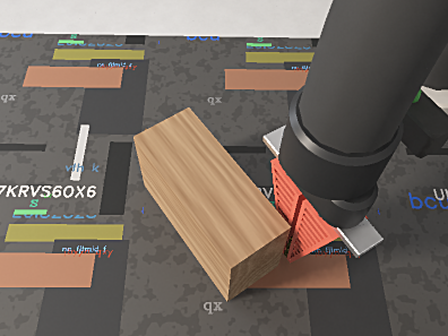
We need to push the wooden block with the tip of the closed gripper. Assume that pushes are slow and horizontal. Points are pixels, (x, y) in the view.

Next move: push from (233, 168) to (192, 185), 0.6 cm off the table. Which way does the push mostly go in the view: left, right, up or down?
left

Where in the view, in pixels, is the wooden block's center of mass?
(208, 203)

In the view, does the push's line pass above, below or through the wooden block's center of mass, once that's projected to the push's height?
Above it

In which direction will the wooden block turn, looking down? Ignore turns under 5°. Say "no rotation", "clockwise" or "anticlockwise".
anticlockwise
